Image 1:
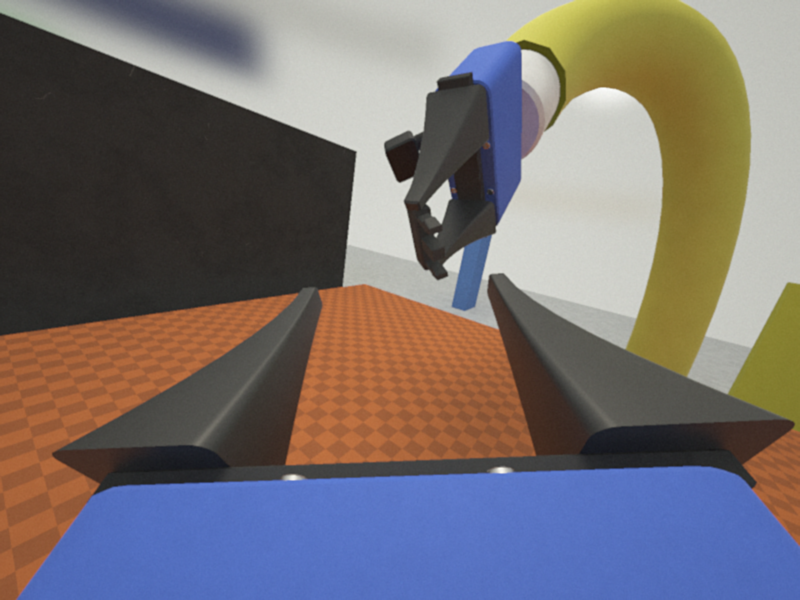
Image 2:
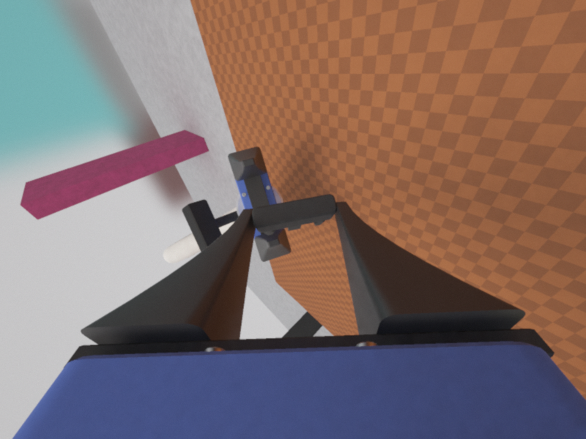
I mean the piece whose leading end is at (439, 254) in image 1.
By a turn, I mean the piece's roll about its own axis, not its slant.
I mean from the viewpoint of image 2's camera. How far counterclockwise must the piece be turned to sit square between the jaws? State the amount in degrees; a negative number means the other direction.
-9
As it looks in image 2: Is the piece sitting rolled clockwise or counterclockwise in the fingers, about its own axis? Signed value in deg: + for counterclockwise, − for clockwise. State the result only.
9
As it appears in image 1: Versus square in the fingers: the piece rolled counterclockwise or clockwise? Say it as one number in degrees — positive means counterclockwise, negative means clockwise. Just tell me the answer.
-9
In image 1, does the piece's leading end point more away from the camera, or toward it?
Toward
